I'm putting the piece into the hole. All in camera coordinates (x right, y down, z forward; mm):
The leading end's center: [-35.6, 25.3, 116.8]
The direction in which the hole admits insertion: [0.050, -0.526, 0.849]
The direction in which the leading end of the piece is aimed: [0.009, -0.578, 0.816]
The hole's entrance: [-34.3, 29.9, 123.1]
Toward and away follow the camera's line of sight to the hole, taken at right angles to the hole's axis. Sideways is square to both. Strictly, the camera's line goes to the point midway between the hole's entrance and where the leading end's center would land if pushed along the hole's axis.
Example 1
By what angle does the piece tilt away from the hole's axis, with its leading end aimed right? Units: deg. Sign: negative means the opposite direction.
-4

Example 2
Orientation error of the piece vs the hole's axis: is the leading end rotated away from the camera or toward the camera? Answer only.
toward

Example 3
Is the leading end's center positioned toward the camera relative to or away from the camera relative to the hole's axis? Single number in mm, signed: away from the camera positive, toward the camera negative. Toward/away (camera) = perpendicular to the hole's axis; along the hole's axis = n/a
-6.2

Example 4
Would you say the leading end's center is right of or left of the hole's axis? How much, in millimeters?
left, 4.0 mm
